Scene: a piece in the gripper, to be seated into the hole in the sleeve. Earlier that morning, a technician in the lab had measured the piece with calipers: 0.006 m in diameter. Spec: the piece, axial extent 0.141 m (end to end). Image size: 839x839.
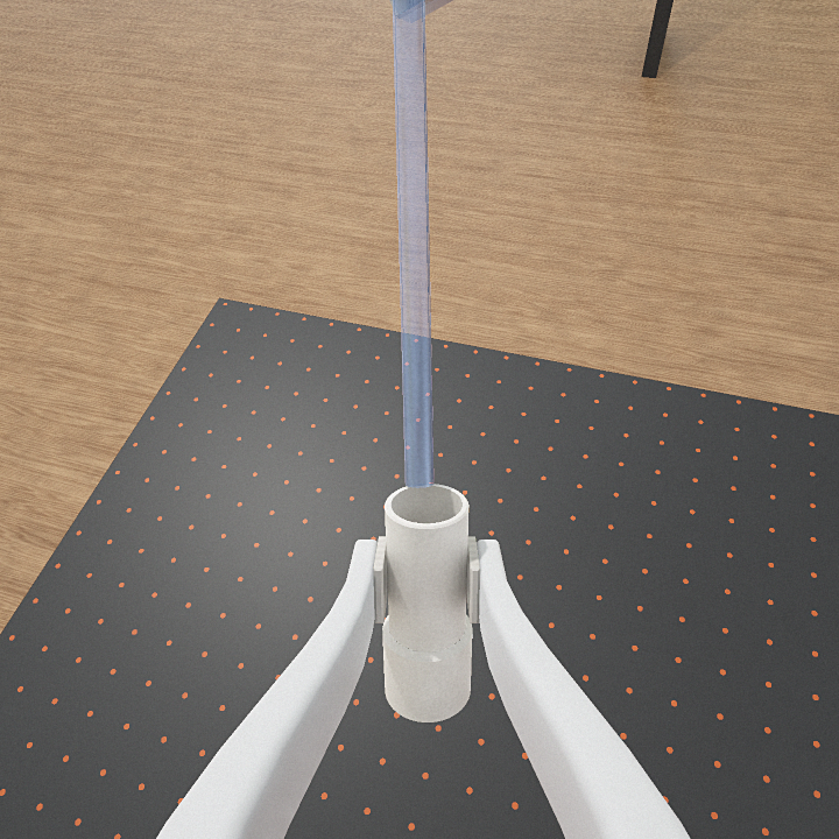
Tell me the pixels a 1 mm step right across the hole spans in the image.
5.0

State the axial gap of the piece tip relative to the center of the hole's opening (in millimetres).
0.9

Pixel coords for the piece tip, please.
(419,484)

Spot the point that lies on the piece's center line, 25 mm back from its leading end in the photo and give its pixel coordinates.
(416,364)

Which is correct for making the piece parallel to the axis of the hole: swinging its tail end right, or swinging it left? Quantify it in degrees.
1 degree right

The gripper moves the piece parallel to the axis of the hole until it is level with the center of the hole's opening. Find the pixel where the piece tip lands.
(419,487)

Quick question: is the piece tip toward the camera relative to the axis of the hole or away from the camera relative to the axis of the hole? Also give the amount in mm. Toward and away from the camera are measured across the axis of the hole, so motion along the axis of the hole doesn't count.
6.2 mm away

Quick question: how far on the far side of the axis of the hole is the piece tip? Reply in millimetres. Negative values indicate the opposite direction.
6.2

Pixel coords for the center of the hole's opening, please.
(426,503)

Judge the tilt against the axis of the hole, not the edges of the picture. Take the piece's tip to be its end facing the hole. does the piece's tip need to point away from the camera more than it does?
yes

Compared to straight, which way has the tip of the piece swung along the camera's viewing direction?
Toward the camera

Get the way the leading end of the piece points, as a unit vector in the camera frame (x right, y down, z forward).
[0.02, 0.98, 0.17]
